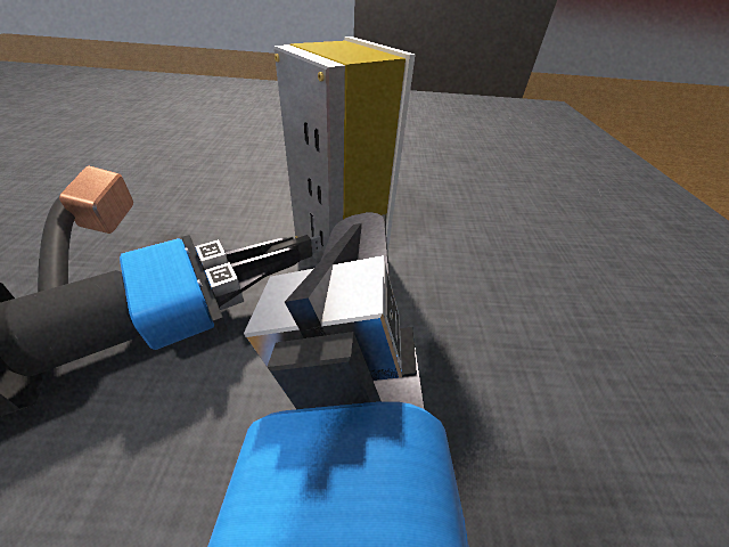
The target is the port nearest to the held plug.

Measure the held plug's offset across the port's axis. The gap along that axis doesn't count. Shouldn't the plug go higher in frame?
Yes
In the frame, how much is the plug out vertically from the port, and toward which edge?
2.9 mm, toward the bottom edge
